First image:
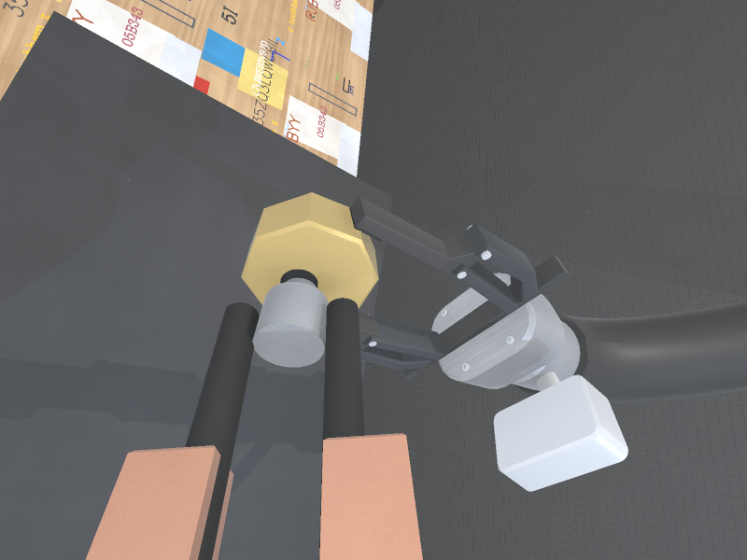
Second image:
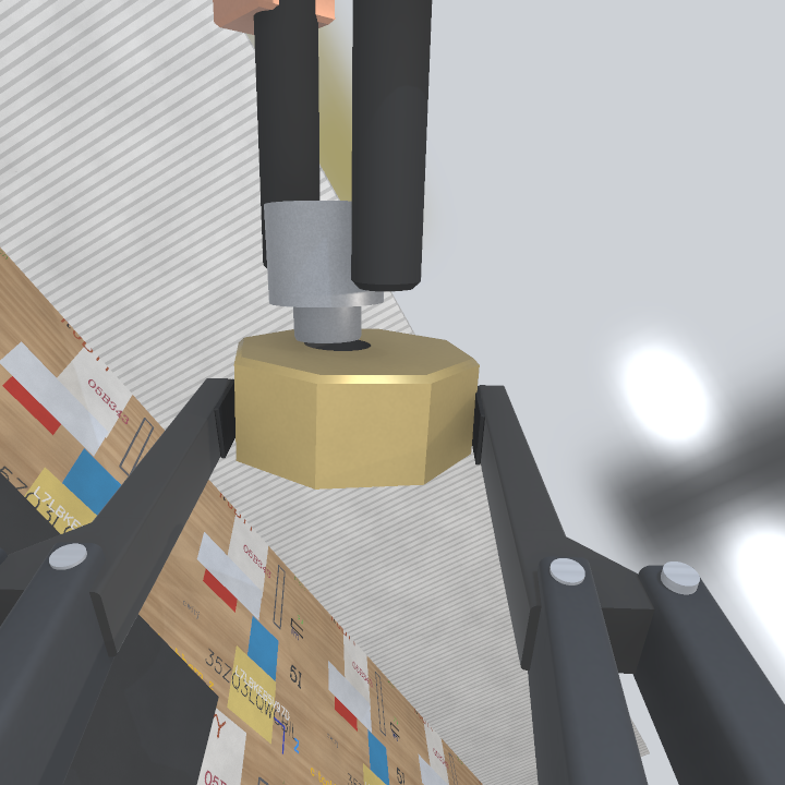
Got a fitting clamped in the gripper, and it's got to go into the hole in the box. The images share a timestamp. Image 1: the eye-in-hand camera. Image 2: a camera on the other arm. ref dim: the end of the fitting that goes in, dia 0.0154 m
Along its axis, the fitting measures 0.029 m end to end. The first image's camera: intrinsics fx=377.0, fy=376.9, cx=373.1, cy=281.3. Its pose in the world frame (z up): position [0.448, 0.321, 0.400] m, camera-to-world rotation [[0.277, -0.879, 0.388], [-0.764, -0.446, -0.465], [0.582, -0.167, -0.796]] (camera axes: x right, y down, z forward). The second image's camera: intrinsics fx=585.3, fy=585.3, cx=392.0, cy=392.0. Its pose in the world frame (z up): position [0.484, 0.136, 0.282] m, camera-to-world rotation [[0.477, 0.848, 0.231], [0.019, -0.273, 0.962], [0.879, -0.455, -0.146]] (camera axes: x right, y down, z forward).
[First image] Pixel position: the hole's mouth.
(299, 283)

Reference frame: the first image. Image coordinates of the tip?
(300, 290)

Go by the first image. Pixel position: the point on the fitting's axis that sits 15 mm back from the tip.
(294, 317)

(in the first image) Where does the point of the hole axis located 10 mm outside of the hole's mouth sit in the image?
(297, 300)

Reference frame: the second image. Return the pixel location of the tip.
(328, 338)

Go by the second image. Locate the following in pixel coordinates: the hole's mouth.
(337, 343)

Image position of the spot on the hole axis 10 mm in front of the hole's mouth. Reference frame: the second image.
(338, 301)

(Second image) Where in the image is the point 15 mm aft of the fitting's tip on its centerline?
(326, 272)

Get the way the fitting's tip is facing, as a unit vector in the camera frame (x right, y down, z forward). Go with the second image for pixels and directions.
[0.00, 0.97, 0.24]

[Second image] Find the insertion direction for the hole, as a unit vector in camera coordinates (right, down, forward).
[-0.05, 0.96, 0.27]

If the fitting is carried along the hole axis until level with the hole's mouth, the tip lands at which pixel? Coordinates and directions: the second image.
(328, 345)

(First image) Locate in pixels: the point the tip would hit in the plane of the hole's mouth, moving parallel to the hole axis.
(300, 288)

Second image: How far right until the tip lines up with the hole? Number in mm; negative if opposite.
2

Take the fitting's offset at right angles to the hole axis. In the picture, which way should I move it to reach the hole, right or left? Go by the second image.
right

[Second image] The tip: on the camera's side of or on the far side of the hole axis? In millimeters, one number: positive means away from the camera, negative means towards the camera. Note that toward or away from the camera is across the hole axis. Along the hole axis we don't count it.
-2

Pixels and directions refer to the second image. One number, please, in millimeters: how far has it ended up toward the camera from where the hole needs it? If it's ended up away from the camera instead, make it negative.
+2 mm

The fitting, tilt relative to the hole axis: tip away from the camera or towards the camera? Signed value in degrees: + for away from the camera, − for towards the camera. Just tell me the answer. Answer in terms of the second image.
-2

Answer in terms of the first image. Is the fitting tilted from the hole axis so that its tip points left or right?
right

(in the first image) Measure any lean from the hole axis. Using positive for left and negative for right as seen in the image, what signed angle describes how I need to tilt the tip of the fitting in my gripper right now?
3°
